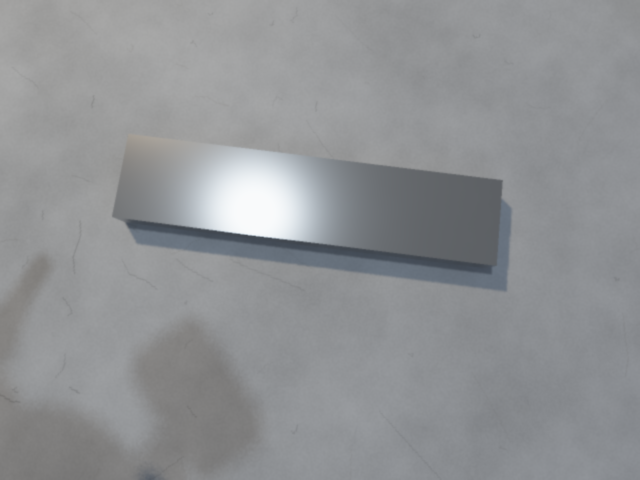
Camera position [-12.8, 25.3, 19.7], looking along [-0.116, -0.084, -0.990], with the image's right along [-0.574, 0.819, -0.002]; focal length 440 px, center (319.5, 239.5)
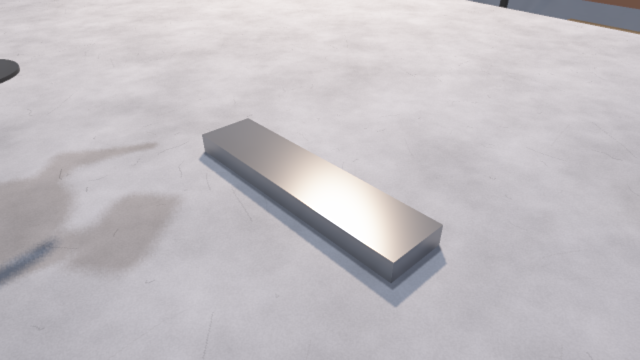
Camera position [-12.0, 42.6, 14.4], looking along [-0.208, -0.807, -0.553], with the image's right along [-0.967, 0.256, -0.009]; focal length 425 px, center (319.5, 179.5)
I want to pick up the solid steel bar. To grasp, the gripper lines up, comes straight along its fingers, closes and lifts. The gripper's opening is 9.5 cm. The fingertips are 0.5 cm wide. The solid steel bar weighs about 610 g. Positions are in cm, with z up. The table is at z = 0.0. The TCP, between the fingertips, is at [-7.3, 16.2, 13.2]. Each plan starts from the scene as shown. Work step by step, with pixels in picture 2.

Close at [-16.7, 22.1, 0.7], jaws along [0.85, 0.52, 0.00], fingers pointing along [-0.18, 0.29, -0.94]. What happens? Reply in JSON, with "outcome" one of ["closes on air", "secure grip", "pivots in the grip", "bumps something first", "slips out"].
Open fingertips: [246, 214] and [361, 148]
Their height above the table: 0.7 cm
Way in: clear.
The fingers overlap it by 0.7 cm from their tips.
Width at the pads: 3.7 cm
Once gripped, the pads press on it head-on.
Weight: about 610 g
Center of mass: [303, 181]
The pads can hold that.
Answer: {"outcome": "secure grip"}

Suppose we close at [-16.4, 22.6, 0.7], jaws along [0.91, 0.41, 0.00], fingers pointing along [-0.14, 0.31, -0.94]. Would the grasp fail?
Open fingertips: [235, 215] and [366, 155]
Their height above the table: 0.7 cm
Way in: clear.
The fingers overlap it by 0.7 cm from their tips.
Width at the pads: 3.7 cm
Once gripped, the pads press on it head-on.
Weight: about 610 g
Center of mass: [303, 181]
The pads can hold that.
Answer: No

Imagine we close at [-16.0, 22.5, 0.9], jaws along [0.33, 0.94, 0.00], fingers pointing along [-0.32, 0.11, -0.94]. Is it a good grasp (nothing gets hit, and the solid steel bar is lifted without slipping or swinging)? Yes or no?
Open fingertips: [289, 234] and [308, 141]
Their height above the table: 0.9 cm
Way in: clear.
The fingers overlap it by 0.5 cm from their tips.
They meet a corner or a slope.
That's too steep for friction to hold.
Answer: No

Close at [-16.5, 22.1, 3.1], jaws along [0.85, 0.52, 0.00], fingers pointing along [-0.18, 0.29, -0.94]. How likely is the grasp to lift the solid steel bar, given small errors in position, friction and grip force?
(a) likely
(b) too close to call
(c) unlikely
Open fingertips: [237, 175] and [360, 115]
Their height above the table: 3.1 cm
Way in: clear.
Between the pads: nothing. They close 1.8 cm short of it.
Answer: c

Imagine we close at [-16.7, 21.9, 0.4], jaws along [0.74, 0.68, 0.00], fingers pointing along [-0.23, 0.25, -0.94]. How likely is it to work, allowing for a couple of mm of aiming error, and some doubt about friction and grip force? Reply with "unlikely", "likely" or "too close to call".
Open fingertips: [259, 221] and [348, 145]
Their height above the table: 0.4 cm
Way in: clear.
The fingers overlap it by 1.0 cm from their tips.
Width at the pads: 4.0 cm
Once gripped, the pads press on it about 15° from head-on.
Weight: about 610 g
Center of mass: [303, 181]
The pads can hold that.
Answer: likely

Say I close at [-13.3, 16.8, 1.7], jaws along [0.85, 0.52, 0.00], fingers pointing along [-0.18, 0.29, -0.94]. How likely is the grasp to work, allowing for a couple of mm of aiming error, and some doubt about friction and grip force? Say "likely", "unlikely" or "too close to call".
Open fingertips: [177, 156] and [294, 108]
Their height above the table: 1.7 cm
Way in: clear.
Between the pads: nothing. They close 0.3 cm short of it.
Answer: unlikely

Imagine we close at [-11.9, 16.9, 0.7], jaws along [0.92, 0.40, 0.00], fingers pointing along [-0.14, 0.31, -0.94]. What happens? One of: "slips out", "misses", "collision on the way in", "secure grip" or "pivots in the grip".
Open fingertips: [152, 170] and [281, 126]
Their height above the table: 0.7 cm
Way in: clear.
The fingers overlap it by 0.8 cm from their tips.
Width at the pads: 3.8 cm
Once gripped, the pads press on it about 10° from head-on.
Weight: about 610 g
Center of mass: [303, 181]
That's more twist than the pads can resist.
Answer: pivots in the grip
